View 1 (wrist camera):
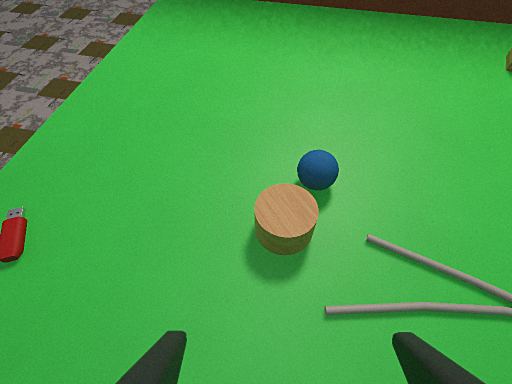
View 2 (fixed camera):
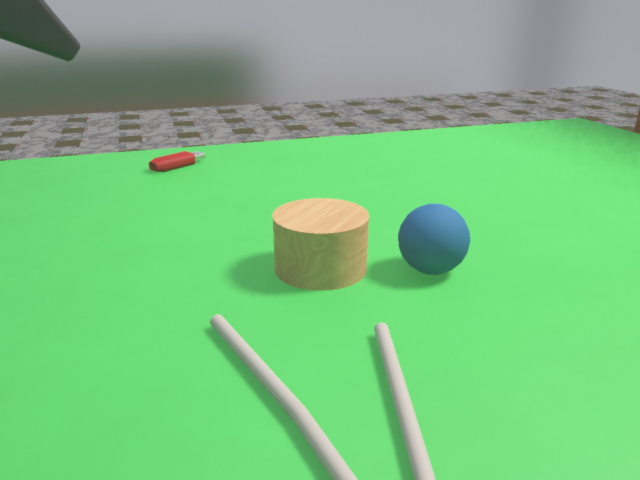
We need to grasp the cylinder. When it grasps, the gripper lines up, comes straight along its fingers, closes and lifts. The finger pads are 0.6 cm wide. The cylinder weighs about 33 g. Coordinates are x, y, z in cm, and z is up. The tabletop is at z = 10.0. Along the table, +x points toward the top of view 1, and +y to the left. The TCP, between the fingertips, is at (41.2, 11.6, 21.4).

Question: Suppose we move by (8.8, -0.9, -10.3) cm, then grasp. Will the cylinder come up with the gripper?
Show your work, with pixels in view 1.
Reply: Open fingertips: (238, 241) and (327, 241)
Their height above the table: 1.1 cm
Way in: clear.
The fingers overlap it by 1.1 cm from their tips.
They meet a corner or a slope.
That's too steep for friction to hold.
Answer: No.
